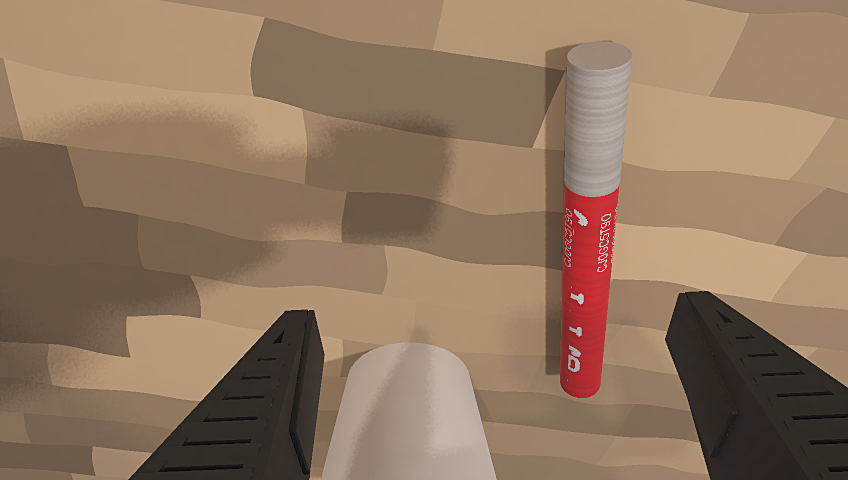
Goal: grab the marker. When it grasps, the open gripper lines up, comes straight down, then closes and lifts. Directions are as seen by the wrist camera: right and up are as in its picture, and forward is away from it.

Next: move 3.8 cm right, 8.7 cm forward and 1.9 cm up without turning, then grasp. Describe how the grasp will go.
It's held firmly, and lifts cleanly.

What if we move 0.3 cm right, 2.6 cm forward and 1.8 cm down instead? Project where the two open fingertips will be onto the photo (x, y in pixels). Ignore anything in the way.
[353, 393] and [642, 380]

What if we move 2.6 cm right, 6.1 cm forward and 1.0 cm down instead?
[448, 337] and [680, 326]
